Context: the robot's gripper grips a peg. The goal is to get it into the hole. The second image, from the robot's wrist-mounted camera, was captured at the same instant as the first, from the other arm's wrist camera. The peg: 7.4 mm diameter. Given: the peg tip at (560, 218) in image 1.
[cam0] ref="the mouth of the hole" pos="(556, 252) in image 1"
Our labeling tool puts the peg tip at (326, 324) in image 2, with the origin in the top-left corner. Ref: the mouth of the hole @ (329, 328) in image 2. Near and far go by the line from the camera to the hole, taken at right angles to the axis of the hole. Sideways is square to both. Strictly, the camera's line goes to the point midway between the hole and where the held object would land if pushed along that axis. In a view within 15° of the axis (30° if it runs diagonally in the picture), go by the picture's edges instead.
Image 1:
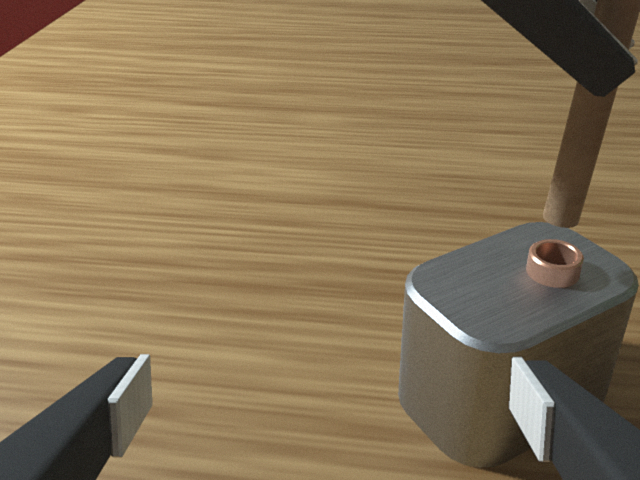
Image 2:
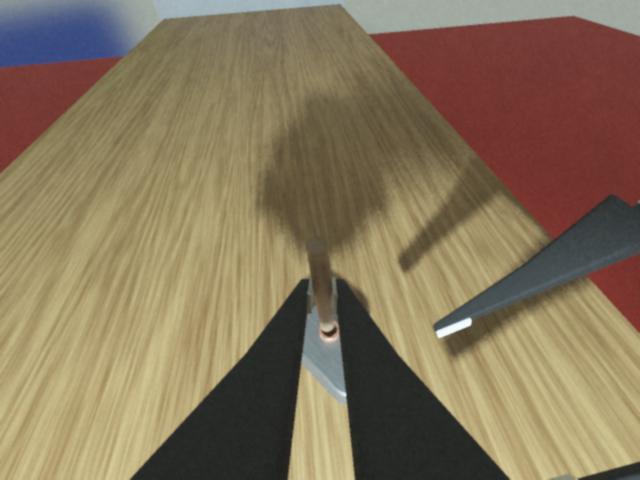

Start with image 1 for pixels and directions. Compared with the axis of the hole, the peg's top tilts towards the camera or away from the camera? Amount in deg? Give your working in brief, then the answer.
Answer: If it were straight, the peg would be seen about 59° from end-on
It's seen about 62° from end-on
Its top leans 62 - 59 = 3° away from the camera, so its lower end points towards the camera
=> Away, 3°
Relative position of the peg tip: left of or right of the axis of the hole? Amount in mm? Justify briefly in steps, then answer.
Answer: Lower end at (560, 218), hole at (556, 252)
Gap along the axis ≈ 8.0 mm
Pushed straight in, it lands at (554, 249)
Its miss has a component of 2.8 px left
Scale that way ≈ 4.85 px/mm
Offset = 2.8 / 4.85 = 0.6 mm
=> Left, 0.6 mm
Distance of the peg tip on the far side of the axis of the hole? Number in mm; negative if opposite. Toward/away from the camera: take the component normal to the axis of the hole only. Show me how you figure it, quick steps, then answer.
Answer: Image 1: lower end at (560, 218), hole at (556, 252)
Image 2: lower end at (326, 324), hole at (329, 328)
Let g be the gap along the axis, d the offset away from image 1's camera, and s the offset to the right in image 1
s ≈ -0.6 mm
In image 1 it looks 7.3 mm out along the axis: 0.83 g + 0.55 d = 7.3
In image 2 it looks -1.1 mm across the axis (right is positive): -1.0 d + 0.1 s = -1.1
Solving: g = 8.1 mm, d = 1.0 mm
=> 1.0
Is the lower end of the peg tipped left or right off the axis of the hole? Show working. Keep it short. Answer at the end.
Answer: Lower end at (560, 218)
30 mm back along its center line: (597, 82)
If it were straight, that would be at (588, 83)
The difference has a component of 9.0 px right
At about 5.62 px/mm, that's 9.0 / 5.62 = 1.6 mm
Its top leans asin(1.6 / 30) = 3° that way, so its lower end points left
=> Left
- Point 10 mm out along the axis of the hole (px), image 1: (564, 213)
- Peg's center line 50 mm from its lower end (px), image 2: (319, 269)
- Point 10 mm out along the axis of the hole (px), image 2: (329, 322)
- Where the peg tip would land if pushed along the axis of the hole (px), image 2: (327, 329)
